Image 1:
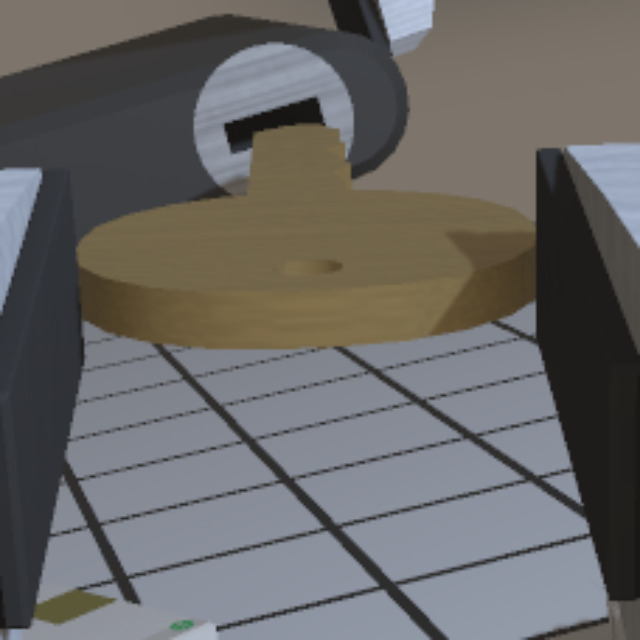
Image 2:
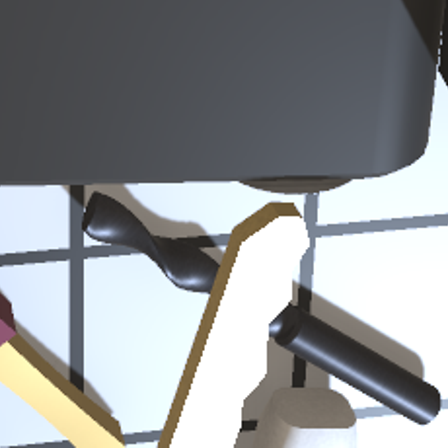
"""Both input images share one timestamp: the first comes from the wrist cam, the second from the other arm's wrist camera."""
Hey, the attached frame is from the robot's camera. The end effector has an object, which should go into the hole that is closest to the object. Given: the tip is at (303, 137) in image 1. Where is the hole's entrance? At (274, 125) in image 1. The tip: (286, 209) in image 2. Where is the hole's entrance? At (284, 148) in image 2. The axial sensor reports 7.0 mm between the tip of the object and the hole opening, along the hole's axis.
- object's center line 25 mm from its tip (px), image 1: (305, 197)
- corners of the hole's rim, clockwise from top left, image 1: (222, 123), (317, 95), (325, 126), (231, 154)
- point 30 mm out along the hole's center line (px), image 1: (360, 158)
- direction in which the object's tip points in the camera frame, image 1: [-0.03, -0.15, 0.99]
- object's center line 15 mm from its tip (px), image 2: (239, 338)
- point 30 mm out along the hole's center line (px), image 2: (263, 415)
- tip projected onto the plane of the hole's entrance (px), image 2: (291, 143)
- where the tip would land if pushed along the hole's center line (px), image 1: (285, 130)
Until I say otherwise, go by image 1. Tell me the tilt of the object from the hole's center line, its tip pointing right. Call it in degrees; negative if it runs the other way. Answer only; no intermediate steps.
12
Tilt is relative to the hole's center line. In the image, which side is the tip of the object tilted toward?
Right
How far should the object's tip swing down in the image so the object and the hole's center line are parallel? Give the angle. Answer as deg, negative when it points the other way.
5
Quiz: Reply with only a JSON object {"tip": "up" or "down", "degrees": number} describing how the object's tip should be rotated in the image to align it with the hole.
{"tip": "down", "degrees": 5}
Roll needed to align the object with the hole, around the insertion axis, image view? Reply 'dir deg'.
ccw 13
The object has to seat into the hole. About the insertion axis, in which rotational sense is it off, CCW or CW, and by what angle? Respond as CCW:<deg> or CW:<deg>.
CW:13
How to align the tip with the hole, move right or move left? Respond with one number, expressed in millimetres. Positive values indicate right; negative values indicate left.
-1
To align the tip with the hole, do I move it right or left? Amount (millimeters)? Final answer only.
1 mm left
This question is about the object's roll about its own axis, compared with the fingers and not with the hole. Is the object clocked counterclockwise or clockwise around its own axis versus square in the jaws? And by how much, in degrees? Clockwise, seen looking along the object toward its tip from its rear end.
0°
